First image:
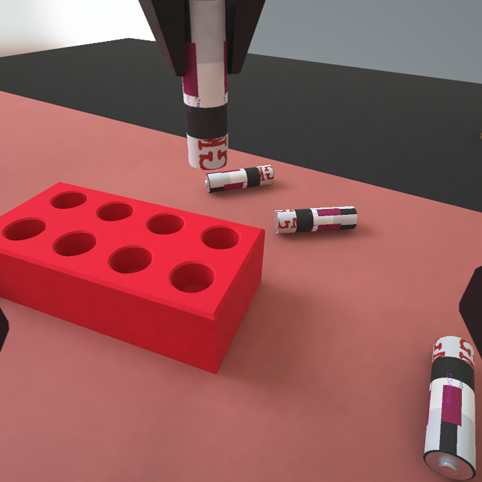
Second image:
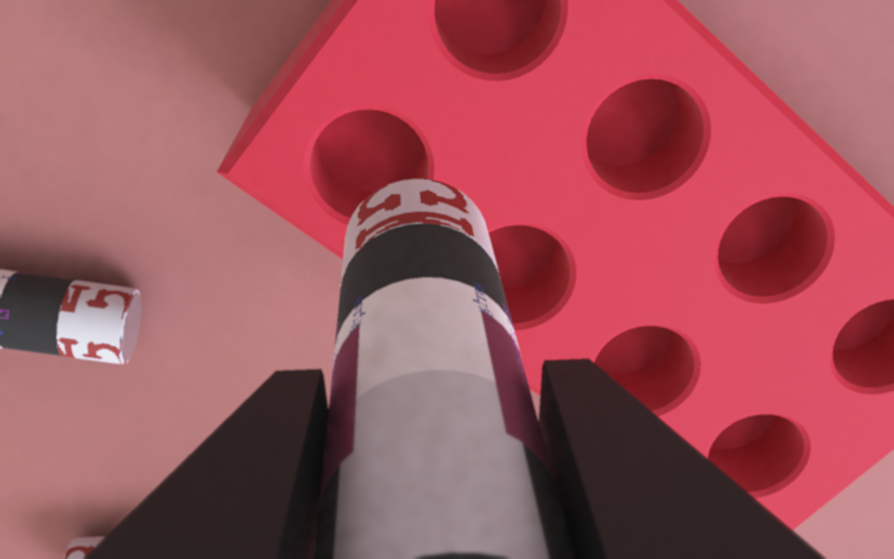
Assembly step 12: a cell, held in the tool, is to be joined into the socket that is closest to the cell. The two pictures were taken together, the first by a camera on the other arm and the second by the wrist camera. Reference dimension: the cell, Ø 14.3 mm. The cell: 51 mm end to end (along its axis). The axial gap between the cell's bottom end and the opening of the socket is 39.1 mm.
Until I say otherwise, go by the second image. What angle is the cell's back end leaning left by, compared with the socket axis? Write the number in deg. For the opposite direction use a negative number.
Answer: -1

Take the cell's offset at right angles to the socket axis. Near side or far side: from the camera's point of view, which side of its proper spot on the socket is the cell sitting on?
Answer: Near side

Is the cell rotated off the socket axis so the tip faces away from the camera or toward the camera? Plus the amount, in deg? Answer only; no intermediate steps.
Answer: 0 degrees
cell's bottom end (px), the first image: (208, 162)
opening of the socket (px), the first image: (220, 236)
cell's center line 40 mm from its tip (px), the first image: (203, 37)
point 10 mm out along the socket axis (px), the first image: (220, 217)
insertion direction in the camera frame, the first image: [-0.03, 0.80, 0.60]
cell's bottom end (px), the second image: (417, 244)
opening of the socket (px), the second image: (369, 169)
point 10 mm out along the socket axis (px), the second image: (367, 194)
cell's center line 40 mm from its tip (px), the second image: (440, 525)
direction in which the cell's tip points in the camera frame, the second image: [-0.06, -0.45, 0.89]
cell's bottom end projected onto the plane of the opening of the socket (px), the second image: (411, 128)
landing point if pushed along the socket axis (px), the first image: (211, 246)
